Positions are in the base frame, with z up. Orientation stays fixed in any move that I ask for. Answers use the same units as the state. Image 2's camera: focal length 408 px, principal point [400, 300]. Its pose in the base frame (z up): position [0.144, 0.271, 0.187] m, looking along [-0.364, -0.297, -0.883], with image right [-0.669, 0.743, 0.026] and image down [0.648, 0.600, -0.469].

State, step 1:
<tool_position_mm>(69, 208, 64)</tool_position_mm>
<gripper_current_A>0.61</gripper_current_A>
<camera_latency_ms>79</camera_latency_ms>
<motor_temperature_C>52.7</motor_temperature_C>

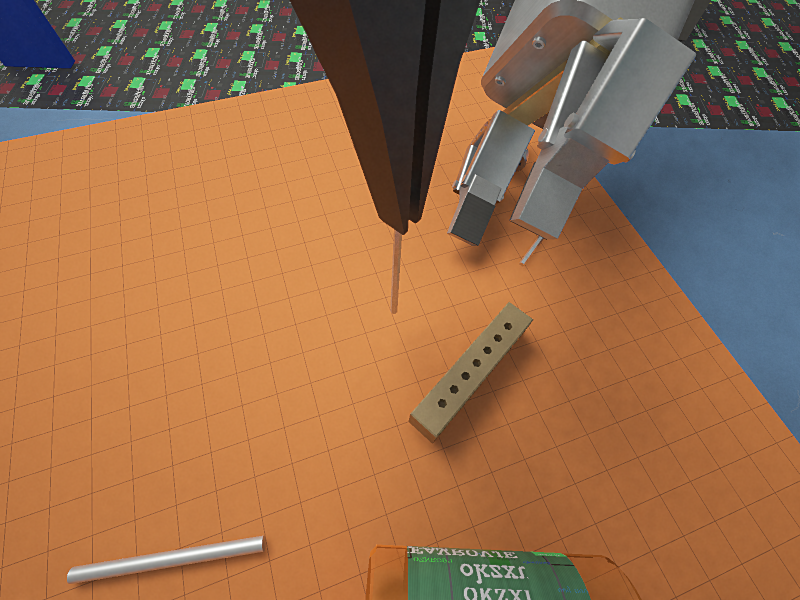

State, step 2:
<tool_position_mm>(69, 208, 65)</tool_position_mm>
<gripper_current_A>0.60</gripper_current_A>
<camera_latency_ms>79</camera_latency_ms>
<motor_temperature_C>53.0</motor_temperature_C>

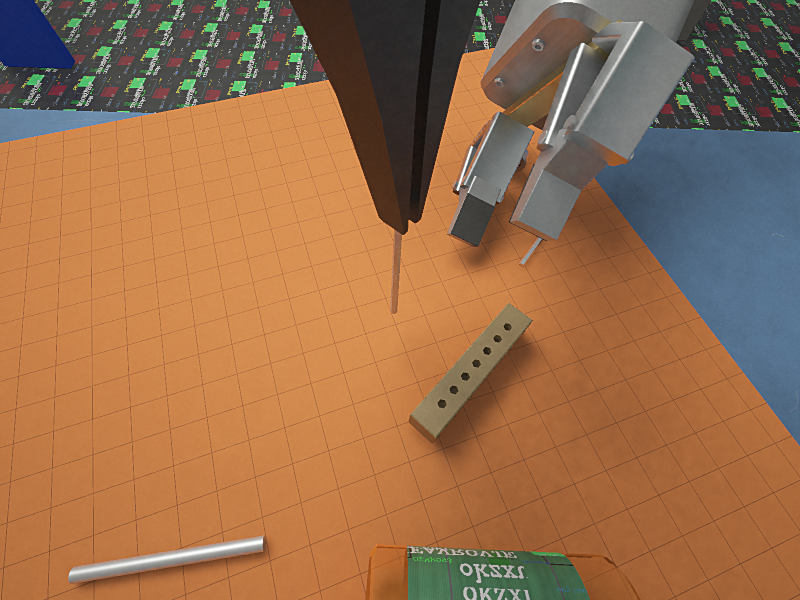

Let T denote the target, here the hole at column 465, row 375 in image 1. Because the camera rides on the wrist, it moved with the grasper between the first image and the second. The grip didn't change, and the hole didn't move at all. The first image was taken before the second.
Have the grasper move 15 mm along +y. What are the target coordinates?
(69, 223, 65)
